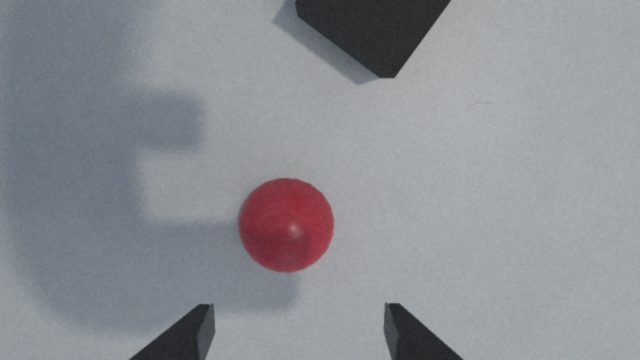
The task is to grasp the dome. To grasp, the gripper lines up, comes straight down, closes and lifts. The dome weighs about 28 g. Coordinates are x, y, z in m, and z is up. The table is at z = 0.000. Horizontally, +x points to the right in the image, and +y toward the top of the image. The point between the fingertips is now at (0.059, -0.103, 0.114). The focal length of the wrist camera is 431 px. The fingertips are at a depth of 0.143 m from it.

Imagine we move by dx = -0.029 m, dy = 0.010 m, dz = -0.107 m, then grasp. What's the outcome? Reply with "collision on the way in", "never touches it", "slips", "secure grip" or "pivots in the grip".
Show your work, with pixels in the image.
Open fingertips: (204, 201) and (303, 201)
Their height above the table: 0.007 m
Way in: a finger hits the dome at (303, 218).
Answer: collision on the way in

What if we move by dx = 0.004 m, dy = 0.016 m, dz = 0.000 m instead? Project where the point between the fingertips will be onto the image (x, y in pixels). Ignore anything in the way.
(311, 273)

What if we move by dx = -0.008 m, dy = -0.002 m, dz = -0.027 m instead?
(280, 285)
